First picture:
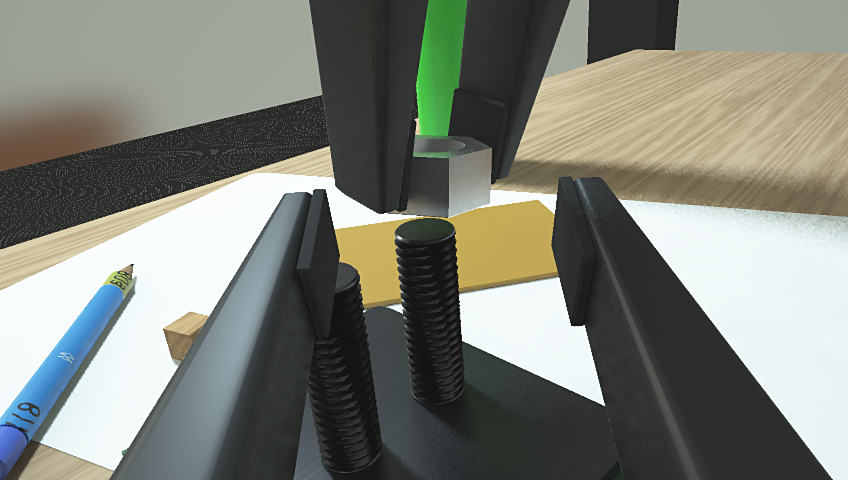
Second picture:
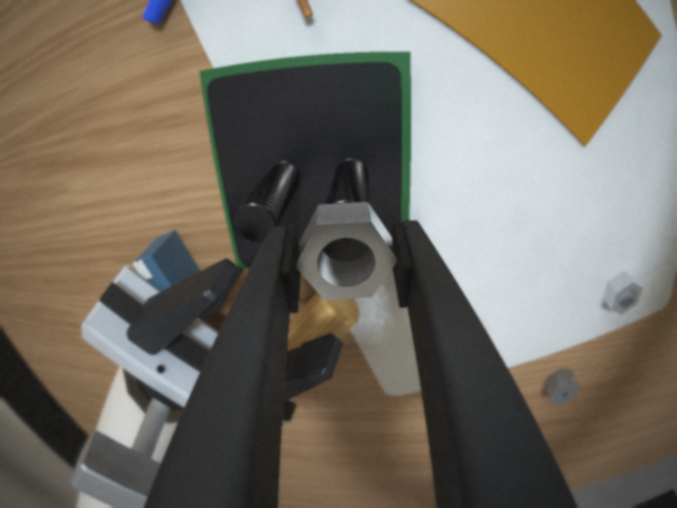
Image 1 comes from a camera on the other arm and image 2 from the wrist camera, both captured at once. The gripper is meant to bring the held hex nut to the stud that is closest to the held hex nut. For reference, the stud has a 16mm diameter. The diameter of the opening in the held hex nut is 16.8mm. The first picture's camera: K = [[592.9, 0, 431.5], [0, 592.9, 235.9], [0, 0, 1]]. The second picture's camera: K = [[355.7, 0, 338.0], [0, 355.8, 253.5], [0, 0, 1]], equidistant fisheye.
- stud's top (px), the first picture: (424, 228)
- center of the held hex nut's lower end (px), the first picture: (430, 200)
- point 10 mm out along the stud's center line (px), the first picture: (421, 191)
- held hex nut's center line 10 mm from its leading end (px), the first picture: (430, 160)
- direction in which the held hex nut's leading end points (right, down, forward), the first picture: [0.01, 0.94, 0.34]
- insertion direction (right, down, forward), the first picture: [0.07, 0.91, 0.40]
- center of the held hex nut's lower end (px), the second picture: (345, 239)
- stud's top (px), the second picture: (344, 222)
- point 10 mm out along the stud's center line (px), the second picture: (342, 236)
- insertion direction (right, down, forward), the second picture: [0.08, -0.53, 0.85]
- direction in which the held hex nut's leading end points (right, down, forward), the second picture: [-0.01, -0.53, 0.85]
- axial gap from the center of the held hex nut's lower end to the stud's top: 8 mm
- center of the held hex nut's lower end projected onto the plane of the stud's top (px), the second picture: (346, 228)
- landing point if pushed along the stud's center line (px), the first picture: (432, 230)

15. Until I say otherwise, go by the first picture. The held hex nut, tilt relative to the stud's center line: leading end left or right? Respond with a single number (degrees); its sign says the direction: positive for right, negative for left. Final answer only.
-3.9

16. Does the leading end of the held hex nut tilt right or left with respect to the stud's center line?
left

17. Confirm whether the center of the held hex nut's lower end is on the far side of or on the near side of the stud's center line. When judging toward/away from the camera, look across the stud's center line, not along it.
near side

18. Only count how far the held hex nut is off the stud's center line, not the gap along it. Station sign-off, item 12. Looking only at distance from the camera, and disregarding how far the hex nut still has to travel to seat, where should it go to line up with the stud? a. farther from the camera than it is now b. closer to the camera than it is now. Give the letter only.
a

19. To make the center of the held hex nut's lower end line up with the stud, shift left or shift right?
left

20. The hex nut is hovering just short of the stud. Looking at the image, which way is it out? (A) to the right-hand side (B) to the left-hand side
A

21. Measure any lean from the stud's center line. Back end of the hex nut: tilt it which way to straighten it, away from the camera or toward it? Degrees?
Toward the camera, 3.5°

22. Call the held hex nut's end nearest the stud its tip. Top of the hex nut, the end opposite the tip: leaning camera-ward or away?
Away

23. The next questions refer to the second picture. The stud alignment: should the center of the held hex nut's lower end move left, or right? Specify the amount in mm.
left, 1 mm

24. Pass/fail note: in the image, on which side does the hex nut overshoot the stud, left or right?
Right

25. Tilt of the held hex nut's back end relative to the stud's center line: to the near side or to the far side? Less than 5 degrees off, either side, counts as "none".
none
